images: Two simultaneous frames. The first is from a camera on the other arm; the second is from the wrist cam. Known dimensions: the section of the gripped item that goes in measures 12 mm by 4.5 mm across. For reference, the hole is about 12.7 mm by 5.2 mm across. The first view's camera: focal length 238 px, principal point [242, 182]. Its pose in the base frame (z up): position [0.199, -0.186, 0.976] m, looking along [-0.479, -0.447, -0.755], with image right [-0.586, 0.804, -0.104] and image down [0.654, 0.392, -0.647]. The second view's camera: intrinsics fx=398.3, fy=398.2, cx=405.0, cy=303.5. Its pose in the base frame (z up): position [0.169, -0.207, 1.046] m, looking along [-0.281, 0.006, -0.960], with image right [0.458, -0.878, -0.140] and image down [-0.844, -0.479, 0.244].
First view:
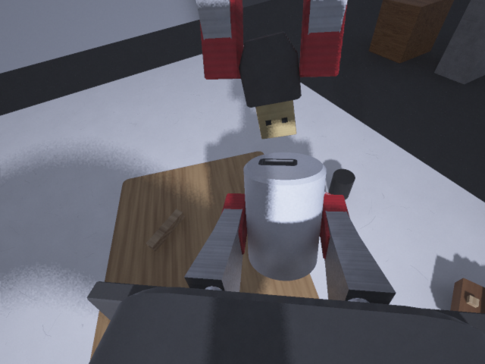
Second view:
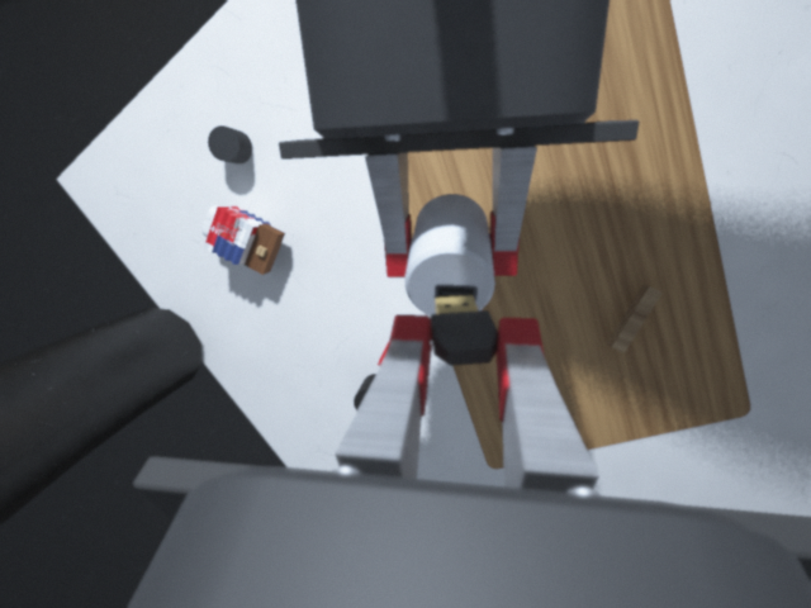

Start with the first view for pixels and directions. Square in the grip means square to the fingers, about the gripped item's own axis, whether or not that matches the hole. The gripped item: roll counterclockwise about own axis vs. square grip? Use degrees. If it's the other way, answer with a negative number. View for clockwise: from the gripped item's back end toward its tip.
+1
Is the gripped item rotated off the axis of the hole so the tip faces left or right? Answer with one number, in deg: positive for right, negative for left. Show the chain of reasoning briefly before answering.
Tip at [279, 134]
20 mm back along its center line: [269, 74]
If it were straight, that would be at [279, 71]
The difference has a component of 9.5 px left
At about 3.28 px/mm, that's 9.5 / 3.28 = 2.9 mm
Its back end leans asin(2.9 / 20) = 8° that way, so its tip points right
Answer: +8
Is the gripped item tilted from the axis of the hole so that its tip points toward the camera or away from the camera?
away
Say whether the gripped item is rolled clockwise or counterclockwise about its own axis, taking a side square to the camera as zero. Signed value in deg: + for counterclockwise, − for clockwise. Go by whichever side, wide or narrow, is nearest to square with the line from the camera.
-5
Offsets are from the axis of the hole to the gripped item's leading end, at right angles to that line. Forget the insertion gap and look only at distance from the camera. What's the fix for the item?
Move it away from the camera.
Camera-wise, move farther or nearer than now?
Farther
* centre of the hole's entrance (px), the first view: [277, 162]
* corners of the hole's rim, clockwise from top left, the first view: [262, 159], [294, 160], [294, 164], [260, 164]
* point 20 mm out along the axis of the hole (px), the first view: [278, 109]
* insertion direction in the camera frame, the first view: [0.06, 0.90, 0.43]
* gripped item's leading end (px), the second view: [454, 303]
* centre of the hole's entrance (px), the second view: [455, 293]
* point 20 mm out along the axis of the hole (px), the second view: [455, 332]
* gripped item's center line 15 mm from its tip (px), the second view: [460, 327]
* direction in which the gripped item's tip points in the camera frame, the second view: [-0.02, -0.45, 0.89]
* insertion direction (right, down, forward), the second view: [0.11, -0.62, 0.78]
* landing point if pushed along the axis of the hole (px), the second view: [454, 280]
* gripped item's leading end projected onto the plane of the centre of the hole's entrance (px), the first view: [278, 167]
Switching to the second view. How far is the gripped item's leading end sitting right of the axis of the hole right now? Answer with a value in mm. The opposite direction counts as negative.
-0.5
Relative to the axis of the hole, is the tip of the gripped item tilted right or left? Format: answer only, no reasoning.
left
